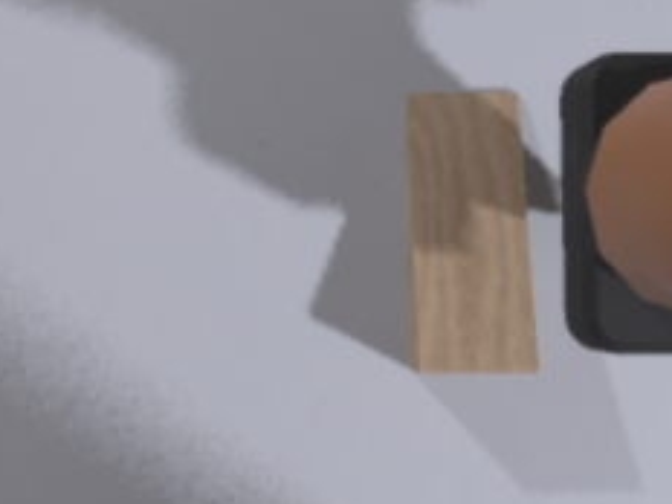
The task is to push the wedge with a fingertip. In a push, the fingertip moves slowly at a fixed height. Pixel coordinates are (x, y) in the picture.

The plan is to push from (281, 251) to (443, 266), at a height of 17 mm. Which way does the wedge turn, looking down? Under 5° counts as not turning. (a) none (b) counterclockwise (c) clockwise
a

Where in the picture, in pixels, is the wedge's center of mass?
(468, 268)

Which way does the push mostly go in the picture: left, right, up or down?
right
